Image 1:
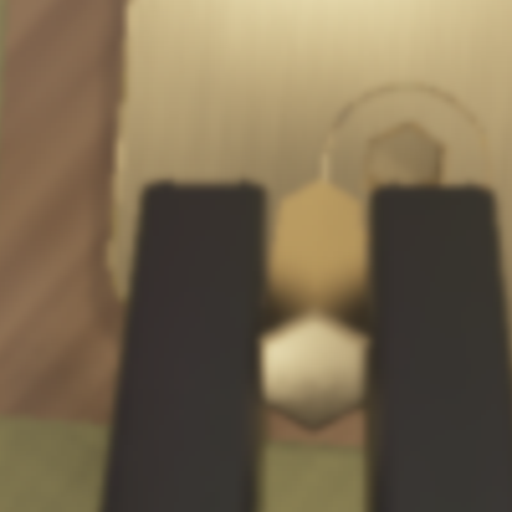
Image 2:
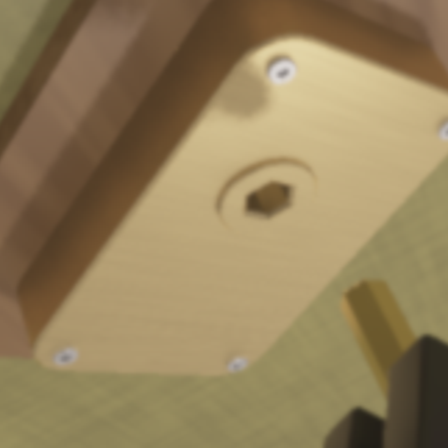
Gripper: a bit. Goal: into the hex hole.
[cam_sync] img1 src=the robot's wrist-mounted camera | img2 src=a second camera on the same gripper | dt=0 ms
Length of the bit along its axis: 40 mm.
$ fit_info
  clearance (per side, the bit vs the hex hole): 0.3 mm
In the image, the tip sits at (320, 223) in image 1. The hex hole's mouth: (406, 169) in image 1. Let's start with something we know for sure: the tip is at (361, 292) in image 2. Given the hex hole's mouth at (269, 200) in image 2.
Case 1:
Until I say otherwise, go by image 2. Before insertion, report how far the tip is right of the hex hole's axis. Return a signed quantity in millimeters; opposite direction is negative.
6.2
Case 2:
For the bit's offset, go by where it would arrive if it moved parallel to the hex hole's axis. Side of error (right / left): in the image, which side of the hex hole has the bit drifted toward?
Right
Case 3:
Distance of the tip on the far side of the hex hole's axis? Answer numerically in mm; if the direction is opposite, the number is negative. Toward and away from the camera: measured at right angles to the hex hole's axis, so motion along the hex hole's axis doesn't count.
-5.2
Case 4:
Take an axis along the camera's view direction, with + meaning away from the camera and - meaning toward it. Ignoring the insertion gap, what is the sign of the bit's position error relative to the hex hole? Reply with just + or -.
-
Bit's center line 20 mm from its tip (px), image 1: (318, 286)
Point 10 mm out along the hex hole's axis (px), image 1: (412, 191)
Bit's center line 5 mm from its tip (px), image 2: (376, 321)
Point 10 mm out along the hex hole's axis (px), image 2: (292, 250)
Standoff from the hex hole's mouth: 24.5 mm
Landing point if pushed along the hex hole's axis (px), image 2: (297, 164)
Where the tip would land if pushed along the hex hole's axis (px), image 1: (321, 165)
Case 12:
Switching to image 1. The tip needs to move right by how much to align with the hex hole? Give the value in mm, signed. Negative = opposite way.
8.0
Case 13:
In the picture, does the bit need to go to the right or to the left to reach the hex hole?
It needs to go to the right.
